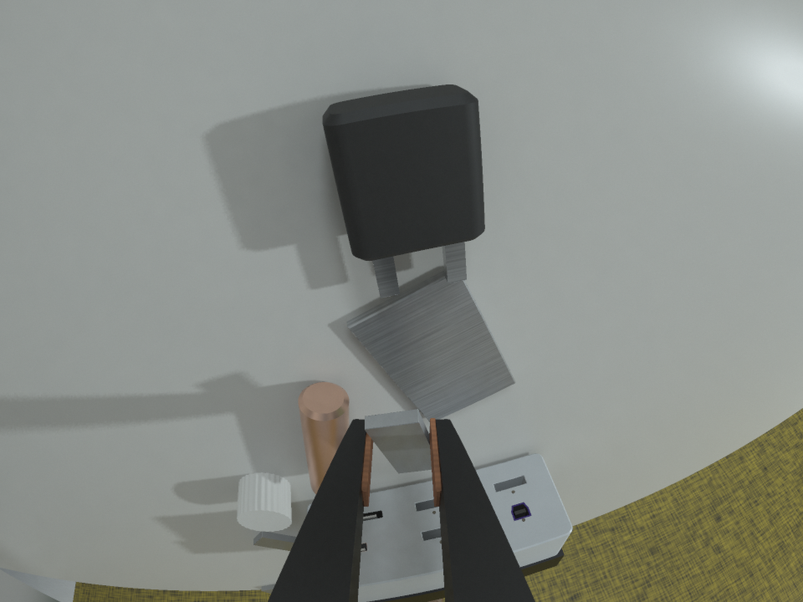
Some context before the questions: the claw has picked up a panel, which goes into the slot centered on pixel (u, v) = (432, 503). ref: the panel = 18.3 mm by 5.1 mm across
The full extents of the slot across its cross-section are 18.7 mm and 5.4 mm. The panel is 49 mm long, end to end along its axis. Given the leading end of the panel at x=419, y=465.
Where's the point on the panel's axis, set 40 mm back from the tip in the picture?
x=397, y=430
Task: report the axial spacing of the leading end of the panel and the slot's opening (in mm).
65.2 mm
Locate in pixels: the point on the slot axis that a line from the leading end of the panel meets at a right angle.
x=422, y=445
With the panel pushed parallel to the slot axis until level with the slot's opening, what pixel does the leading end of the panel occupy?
x=429, y=520
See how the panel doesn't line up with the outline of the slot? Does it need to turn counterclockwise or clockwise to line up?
counterclockwise
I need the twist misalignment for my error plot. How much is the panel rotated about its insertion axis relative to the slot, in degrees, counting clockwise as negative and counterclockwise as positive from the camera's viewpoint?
-9°
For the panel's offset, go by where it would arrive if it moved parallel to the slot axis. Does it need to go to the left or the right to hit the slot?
right
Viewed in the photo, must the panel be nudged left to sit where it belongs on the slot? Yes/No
No
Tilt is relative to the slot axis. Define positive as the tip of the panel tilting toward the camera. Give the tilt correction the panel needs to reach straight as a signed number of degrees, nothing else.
9
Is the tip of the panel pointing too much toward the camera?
No
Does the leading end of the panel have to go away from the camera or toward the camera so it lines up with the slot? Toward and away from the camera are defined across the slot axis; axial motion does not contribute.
away
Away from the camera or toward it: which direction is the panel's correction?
Away from the camera.
